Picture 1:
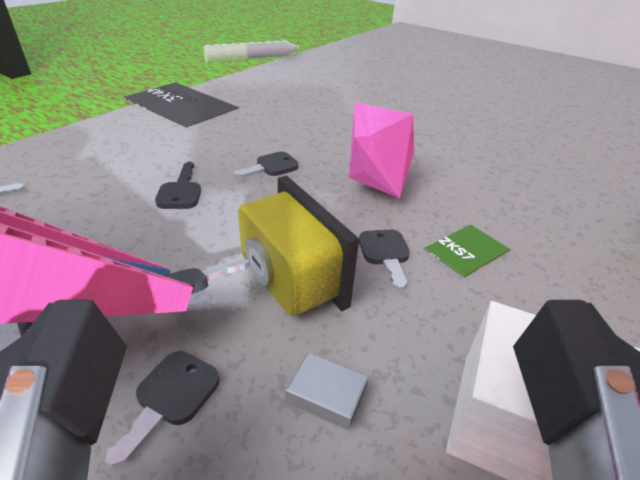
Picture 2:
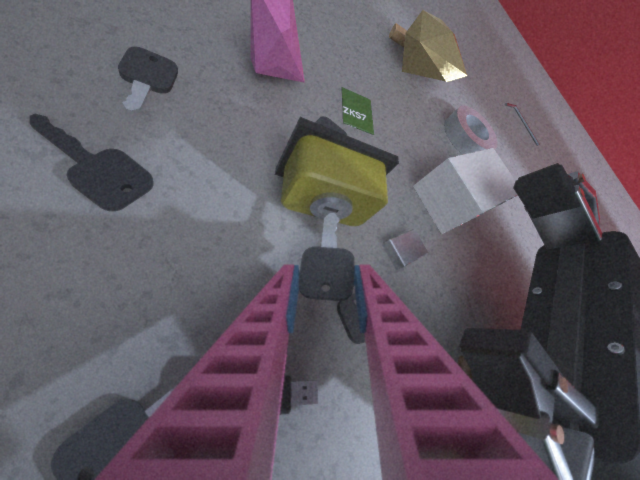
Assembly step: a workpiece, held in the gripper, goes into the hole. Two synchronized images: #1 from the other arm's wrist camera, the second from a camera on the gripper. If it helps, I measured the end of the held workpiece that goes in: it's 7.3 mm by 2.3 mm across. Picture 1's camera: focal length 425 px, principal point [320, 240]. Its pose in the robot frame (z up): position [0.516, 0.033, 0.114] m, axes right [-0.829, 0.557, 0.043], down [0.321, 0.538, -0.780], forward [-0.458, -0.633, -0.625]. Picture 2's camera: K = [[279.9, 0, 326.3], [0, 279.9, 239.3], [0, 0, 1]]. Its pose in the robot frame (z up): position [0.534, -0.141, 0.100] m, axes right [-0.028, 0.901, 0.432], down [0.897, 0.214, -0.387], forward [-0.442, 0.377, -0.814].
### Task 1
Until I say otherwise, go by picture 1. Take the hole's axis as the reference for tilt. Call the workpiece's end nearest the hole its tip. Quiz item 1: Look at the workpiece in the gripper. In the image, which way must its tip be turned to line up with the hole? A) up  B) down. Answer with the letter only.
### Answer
A
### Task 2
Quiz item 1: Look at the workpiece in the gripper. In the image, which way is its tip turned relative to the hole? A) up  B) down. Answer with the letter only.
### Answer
B
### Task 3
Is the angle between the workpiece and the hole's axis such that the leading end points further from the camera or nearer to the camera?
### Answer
Nearer
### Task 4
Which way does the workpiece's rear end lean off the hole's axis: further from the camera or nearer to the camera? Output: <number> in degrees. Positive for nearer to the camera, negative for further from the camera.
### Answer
-2
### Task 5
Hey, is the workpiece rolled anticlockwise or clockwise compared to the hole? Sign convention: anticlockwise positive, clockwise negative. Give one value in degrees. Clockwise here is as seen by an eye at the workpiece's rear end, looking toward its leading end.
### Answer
26
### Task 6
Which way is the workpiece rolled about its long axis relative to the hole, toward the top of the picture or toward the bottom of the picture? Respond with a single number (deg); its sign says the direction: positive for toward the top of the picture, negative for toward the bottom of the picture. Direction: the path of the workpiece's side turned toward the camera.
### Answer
26
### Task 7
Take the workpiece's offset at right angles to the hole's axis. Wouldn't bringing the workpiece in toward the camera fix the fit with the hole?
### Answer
No
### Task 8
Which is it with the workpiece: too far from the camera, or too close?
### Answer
Too close to the camera, 1 mm.
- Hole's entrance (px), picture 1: [256, 262]
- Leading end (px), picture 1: [248, 263]
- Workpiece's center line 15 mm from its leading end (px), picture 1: [213, 273]
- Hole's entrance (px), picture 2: [331, 209]
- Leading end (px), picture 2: [332, 214]
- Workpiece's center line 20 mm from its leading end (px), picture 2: [329, 250]
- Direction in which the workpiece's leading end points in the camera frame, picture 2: [0.08, -0.86, 0.49]
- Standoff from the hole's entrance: 3 mm
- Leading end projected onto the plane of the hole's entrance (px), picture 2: [332, 208]
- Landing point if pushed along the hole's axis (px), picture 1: [256, 260]
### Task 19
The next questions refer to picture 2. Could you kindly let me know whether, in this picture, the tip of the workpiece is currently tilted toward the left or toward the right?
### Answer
The tip is tilted toward the right.
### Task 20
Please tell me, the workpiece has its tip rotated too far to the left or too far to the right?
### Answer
Too far to the right.
